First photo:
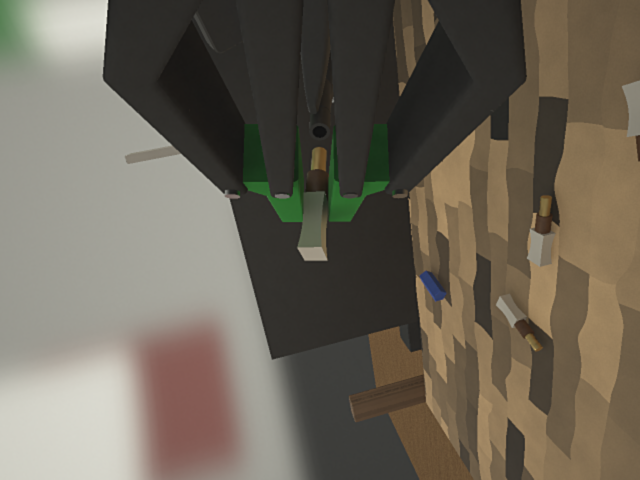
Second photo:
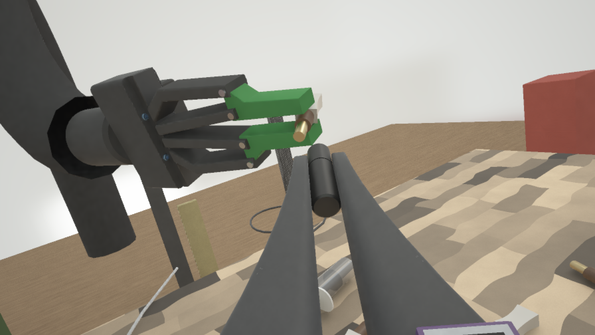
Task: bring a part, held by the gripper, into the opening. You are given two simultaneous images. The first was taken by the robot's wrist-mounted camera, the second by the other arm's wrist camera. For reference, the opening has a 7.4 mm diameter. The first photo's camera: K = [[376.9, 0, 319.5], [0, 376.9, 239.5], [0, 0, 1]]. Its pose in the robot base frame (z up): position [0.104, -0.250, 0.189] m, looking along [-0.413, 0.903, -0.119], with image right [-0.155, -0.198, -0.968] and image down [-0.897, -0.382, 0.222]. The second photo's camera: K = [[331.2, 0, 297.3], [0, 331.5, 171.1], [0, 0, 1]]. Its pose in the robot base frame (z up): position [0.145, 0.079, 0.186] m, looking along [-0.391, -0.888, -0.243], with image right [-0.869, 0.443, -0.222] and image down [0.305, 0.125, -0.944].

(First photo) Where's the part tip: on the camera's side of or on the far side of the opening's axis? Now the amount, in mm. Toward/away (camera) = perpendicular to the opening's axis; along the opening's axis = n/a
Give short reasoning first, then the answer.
The first photo: tip at [319, 151], opening at [319, 131]
The second photo: tip at [298, 136], opening at [318, 153]
Let g be the gap along the axis, d the offset away from the first photo's camera, and s the offset to the right in the first photo
s ≈ 0.3 mm
In the first photo it looks 8.5 mm out along the axis: 0.61 g + 0.79 d = 8.5
In the second photo it looks -9.1 mm across the axis (right is positive): 0.99 d + 0.13 s = -9.1
Solving: g = 25.9 mm, d = -9.2 mm
So: camera's side, 9.2 mm
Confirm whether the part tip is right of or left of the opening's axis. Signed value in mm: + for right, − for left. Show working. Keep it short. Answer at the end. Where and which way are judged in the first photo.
Tip at [319, 151], opening at [319, 131]
Gap along the axis ≈ 25.6 mm
Pushed straight in, it lands at [320, 116]
Its miss has a component of 0.6 px right
Scale that way ≈ 2.0 px/mm
Offset = 0.6 / 2.0 = 0.3 mm
So: +0.3
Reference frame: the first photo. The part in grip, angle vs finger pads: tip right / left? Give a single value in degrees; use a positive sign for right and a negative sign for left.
+3
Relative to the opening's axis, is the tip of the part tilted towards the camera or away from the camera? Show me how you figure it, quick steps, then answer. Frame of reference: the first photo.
If it were straight, the part would be seen about 41° from end-on
It's seen about 53° from end-on
Its rear end leans 53 - 41 = 12° away from the camera, so its tip points towards the camera
So: towards
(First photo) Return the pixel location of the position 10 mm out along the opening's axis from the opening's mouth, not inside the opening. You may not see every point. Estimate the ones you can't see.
[319, 144]
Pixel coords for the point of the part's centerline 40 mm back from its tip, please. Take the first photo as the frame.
[314, 231]
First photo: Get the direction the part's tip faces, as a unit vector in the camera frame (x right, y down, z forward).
[0.05, -0.91, 0.41]
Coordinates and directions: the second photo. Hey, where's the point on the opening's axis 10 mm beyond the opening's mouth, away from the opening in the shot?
[317, 144]
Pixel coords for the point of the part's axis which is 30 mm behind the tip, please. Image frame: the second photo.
[307, 113]
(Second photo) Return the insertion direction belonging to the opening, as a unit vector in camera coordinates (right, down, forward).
[0.02, 0.51, -0.86]
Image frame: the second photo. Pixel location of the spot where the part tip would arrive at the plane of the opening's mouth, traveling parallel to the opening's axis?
[299, 159]
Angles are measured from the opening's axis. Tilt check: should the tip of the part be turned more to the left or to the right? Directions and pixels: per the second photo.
right
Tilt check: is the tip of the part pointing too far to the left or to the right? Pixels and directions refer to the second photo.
left
